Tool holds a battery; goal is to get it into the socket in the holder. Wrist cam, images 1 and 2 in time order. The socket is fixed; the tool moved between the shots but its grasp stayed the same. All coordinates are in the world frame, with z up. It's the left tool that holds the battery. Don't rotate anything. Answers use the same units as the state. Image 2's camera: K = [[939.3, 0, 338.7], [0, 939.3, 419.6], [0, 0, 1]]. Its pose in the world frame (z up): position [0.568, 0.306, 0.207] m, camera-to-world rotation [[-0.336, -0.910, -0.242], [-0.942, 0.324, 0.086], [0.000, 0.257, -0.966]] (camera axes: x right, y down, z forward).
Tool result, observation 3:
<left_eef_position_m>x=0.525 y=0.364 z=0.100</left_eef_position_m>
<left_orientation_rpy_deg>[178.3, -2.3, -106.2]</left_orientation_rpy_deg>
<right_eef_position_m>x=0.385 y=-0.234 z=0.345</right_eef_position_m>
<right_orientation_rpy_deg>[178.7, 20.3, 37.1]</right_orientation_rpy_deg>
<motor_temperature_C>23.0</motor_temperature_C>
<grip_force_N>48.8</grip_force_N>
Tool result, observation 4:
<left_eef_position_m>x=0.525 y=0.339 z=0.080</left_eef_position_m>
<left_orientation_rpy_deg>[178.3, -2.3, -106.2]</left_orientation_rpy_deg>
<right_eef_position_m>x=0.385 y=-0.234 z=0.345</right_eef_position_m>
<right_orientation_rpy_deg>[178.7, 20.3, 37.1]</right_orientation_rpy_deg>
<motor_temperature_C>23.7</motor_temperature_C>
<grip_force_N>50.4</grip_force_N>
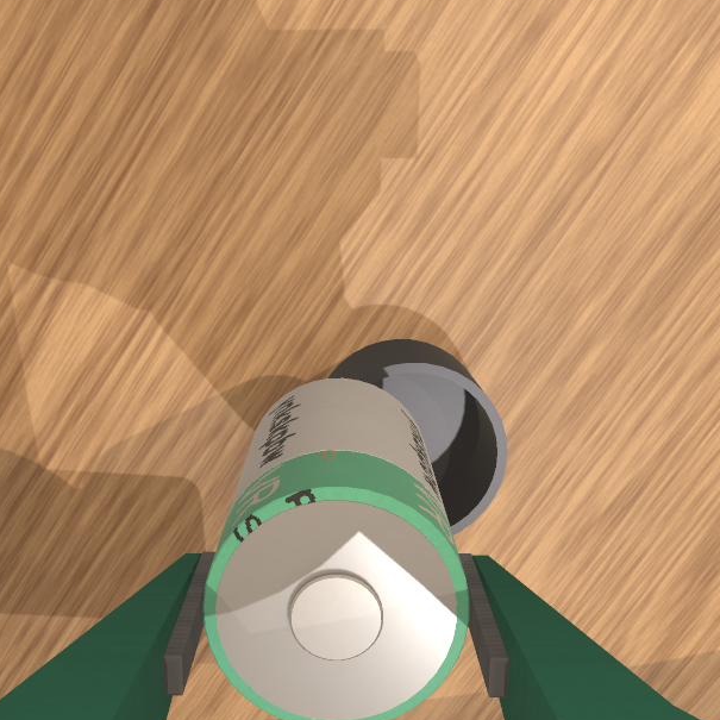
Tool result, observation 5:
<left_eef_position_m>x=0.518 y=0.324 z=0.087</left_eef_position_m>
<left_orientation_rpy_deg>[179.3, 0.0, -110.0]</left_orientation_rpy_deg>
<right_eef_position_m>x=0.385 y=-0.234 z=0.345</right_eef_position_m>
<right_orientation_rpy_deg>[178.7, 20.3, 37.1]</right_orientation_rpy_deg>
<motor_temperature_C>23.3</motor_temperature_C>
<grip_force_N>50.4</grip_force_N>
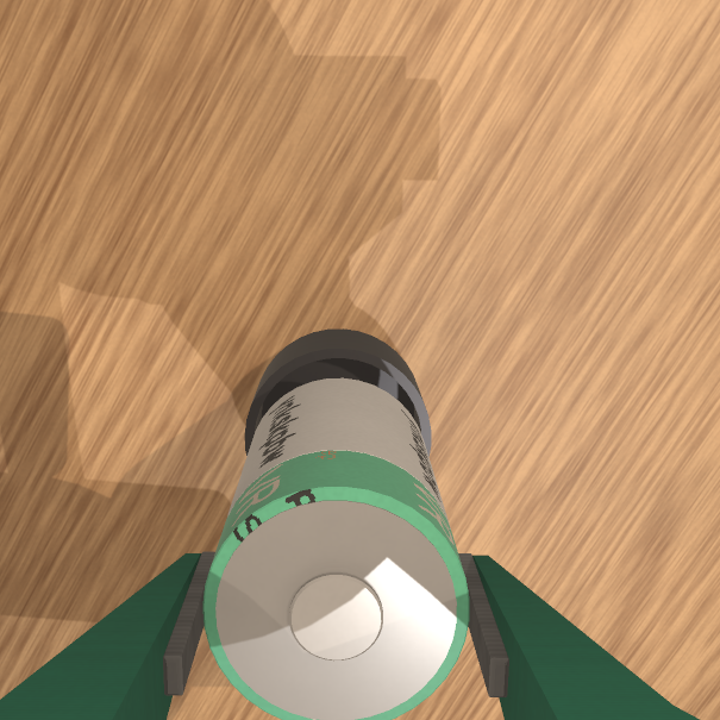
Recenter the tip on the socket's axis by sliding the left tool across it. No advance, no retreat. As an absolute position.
x=0.518 y=0.324 z=0.087
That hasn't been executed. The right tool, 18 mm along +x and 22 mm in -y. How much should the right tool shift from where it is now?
x=0.018 y=-0.022 z=0.000
